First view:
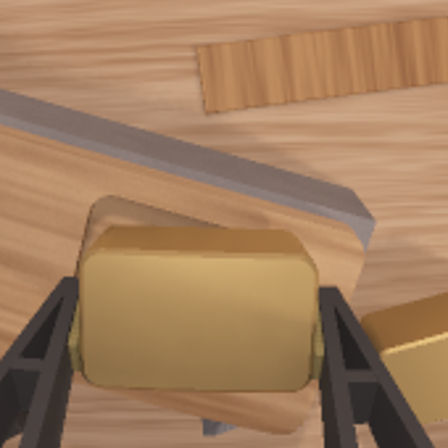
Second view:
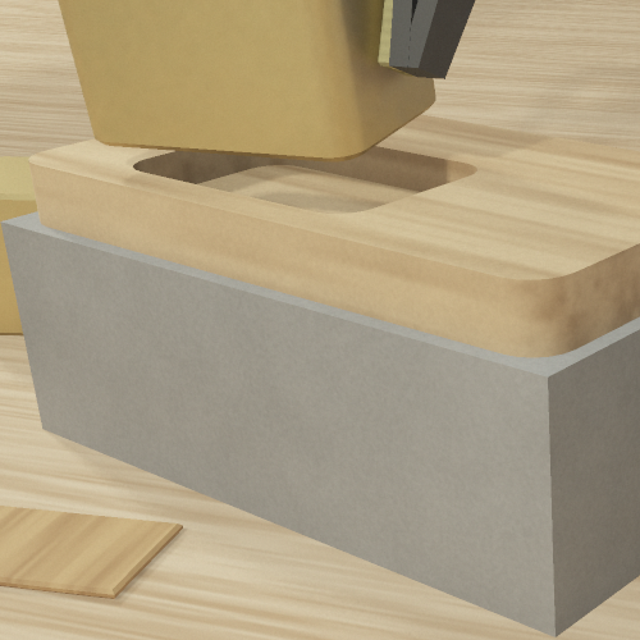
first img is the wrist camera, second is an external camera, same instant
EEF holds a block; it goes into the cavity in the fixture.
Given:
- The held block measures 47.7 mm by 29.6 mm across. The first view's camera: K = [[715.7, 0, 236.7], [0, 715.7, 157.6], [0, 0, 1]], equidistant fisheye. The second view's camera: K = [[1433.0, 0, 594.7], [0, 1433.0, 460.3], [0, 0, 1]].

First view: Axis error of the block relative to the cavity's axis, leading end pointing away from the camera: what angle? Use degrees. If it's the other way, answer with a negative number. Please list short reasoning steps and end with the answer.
Leading end at (198, 287)
20 mm back along its center line: (197, 311)
If it were straight, that would be at (195, 321)
The difference has a component of 9.5 px toward the camera
At about 4.31 px/mm, that's 9.5 / 4.31 = 2.2 mm
Its back end leans asin(2.2 / 20) = 6° that way, so its leading end points away from the camera
Answer: 6
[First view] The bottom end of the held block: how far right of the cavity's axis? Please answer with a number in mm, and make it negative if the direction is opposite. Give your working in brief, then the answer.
Leading end at (198, 287), cavity at (177, 277)
Gap along the axis ≈ 6.5 mm
Pushed straight in, it lands at (199, 278)
Its miss has a component of 22.7 px right
Scale that way ≈ 4.05 px/mm
Offset = 22.7 / 4.05 = 5.6 mm
Answer: 5.6
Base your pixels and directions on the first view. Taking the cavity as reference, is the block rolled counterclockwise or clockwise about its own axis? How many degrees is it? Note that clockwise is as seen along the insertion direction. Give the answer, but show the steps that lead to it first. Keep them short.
Across its leading end, its midline runs from (103, 284) to (294, 289)
Matched to the cavity, that would run from (106, 261) to (290, 311)
So it's rolled about 14° counterclockwise
Answer: Counterclockwise, 14 degrees
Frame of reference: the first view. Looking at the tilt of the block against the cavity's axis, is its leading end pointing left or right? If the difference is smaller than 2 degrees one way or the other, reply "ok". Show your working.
Leading end at (198, 287)
20 mm back along its center line: (197, 311)
If it were straight, that would be at (195, 321)
The difference has a component of 0.9 px right
At about 4.73 px/mm, that's 0.9 / 4.73 = 0.2 mm
Its back end leans asin(0.2 / 20) = 1° that way, so its leading end points left
Answer: ok
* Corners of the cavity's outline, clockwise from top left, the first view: (94, 189), (293, 245), (255, 358), (66, 307)
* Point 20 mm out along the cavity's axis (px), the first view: (171, 308)
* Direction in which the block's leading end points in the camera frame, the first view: [-0.04, -0.08, 1.00]
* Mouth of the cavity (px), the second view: (303, 167)
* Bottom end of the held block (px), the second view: (267, 123)
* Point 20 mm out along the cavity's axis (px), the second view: (289, 35)
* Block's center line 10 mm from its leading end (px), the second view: (254, 58)
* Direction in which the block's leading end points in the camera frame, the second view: [0.07, 0.85, 0.52]
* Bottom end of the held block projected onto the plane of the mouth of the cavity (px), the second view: (272, 164)
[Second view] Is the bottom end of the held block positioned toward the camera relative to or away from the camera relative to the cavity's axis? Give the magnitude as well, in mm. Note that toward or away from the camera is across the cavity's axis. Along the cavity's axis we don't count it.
Away, 3.1 mm
